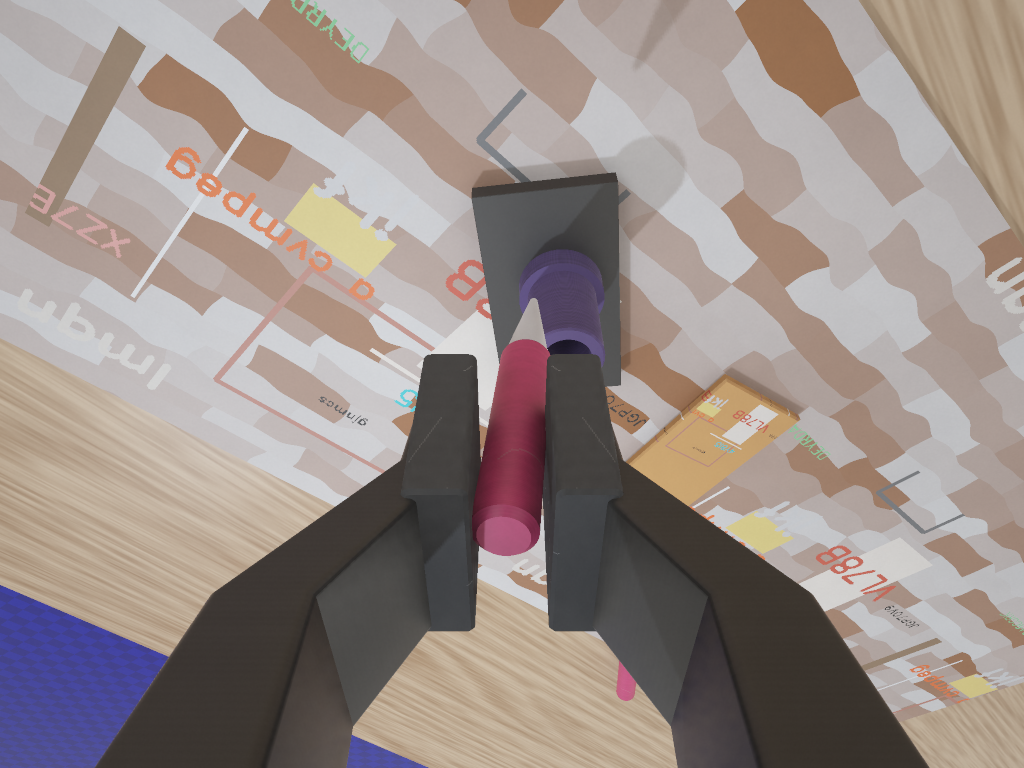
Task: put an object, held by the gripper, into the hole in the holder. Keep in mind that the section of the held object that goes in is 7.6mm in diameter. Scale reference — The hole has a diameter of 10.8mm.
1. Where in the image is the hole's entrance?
(567, 359)
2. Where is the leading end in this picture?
(533, 301)
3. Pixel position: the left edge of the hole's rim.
(542, 360)
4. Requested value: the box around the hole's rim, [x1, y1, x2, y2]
[542, 339, 592, 377]
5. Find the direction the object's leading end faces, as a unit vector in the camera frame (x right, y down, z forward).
[0.08, -0.55, 0.83]
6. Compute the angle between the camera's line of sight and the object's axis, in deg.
27 degrees
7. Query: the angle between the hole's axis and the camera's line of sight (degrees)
40 degrees
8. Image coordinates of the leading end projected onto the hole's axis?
(568, 372)
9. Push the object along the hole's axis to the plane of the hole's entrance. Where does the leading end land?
(533, 289)
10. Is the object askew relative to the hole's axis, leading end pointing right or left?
right
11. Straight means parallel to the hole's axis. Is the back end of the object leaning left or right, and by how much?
Left, 4°
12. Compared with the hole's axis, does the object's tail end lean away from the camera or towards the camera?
towards
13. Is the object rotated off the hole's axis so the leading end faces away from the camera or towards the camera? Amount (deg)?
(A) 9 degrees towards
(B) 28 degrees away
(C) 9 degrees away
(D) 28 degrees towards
C
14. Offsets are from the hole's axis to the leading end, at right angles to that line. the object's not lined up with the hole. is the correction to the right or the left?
to the right
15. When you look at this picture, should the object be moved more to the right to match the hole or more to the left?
right
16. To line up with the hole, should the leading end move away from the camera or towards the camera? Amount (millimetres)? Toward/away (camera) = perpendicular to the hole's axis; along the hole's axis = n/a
away, 19 mm
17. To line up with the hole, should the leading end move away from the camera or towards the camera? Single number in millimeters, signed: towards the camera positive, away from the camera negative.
-19
